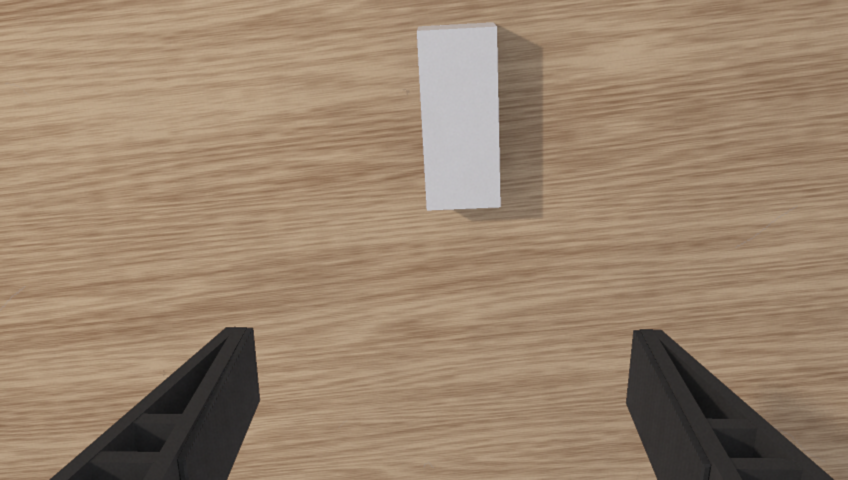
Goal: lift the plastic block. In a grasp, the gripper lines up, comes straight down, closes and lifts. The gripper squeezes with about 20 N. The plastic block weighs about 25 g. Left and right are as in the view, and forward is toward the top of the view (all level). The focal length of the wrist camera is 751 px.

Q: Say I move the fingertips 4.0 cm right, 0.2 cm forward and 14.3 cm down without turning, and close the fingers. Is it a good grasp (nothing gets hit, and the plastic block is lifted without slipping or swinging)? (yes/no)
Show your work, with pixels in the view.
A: Open fingertips: (461, 159) and (649, 159)
Their height above the table: 0.7 cm
Way in: a finger hits the plastic block at (459, 187).
Answer: no

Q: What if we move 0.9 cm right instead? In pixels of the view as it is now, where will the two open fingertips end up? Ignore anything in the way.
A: (304, 364) and (677, 367)
